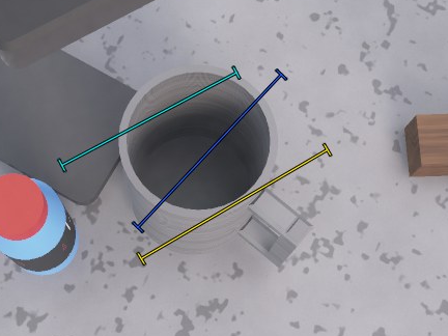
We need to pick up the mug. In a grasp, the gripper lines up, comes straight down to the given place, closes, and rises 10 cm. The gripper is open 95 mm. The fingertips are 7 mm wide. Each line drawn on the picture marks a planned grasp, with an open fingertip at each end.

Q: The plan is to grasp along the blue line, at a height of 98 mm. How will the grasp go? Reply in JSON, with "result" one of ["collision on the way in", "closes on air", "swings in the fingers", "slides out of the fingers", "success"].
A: {"result": "success"}
